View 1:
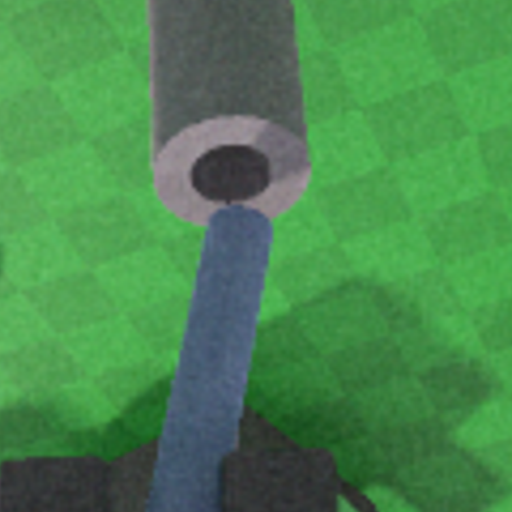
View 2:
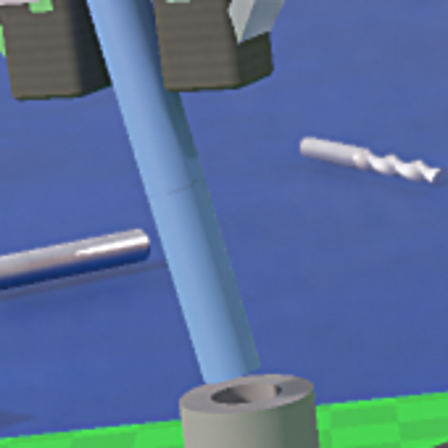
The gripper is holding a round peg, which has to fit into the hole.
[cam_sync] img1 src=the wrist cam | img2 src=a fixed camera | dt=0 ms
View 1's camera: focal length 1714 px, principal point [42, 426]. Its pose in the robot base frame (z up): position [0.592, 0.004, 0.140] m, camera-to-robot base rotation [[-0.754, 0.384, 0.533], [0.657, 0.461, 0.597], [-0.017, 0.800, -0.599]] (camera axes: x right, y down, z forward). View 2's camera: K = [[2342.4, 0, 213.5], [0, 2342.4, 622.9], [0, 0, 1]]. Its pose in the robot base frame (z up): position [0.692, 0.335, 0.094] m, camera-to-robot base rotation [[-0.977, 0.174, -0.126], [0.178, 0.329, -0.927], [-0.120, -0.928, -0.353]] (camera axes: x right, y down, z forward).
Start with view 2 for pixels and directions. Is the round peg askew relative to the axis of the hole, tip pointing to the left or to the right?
Right
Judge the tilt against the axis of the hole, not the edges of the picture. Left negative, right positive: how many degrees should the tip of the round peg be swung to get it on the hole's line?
-10.0°
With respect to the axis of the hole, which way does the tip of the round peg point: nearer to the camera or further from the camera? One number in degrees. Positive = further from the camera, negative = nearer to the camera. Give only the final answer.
-5.0
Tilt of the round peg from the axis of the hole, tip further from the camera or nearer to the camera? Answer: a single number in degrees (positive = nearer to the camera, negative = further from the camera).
+5.0
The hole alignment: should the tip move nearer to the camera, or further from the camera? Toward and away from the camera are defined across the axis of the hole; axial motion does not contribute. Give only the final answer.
Further
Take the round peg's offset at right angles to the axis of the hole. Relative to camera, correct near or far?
Far
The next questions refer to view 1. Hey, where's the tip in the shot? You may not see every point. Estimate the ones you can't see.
[240, 228]
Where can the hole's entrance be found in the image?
[231, 174]
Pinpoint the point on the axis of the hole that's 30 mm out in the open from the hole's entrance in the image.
[249, 440]
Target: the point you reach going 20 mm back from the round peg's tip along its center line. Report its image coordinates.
[206, 400]
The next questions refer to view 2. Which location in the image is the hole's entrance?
[246, 393]
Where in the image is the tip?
[233, 373]
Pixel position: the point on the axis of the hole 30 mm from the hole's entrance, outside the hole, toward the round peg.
[212, 108]
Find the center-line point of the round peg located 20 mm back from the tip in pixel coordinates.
[176, 187]
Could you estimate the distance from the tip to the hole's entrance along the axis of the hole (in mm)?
3.2
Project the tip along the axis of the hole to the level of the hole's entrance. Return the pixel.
[236, 404]
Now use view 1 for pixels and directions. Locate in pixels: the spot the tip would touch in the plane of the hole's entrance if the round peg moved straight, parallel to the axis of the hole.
[238, 203]
